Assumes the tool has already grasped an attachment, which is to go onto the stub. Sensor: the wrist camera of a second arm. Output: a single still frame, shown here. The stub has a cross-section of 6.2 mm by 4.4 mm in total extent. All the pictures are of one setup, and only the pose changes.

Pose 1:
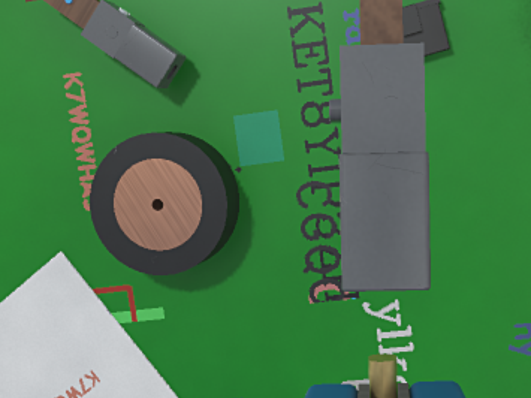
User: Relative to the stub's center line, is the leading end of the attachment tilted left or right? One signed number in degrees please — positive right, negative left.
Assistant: -1

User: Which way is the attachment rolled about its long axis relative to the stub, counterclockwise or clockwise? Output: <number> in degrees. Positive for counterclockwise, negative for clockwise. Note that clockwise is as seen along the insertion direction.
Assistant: 0

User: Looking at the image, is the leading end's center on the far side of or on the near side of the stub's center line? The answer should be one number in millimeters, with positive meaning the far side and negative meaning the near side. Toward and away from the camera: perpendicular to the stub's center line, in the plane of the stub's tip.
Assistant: -4.4

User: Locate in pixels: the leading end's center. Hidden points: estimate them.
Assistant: x=386, y=287

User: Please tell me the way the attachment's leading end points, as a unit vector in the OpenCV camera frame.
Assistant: [0.02, 1.00, 0.07]

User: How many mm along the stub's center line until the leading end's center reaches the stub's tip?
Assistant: 11.7 mm

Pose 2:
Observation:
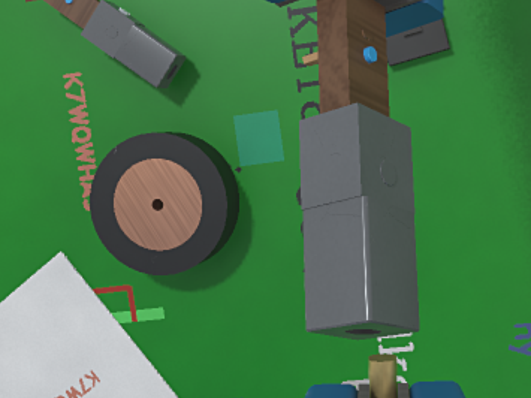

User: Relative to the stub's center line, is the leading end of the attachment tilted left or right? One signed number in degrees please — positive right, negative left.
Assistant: 0

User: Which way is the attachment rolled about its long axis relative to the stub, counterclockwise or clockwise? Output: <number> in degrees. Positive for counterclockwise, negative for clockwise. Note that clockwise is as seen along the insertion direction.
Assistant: -34

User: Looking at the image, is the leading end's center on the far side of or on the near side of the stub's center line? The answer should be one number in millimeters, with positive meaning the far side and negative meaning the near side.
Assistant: 3.3

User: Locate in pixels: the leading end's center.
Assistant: x=363, y=331

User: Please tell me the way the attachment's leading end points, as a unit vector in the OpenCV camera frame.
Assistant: [0.03, 0.98, -0.20]

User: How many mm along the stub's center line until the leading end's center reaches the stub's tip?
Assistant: 3.6 mm
